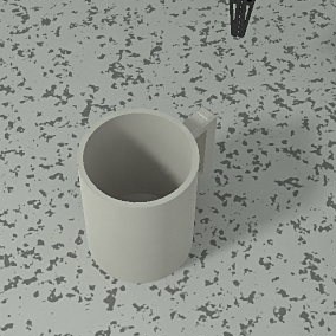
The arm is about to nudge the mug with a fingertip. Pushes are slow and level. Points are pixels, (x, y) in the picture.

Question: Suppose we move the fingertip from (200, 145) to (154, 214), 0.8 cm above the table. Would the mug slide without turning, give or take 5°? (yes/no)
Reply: yes
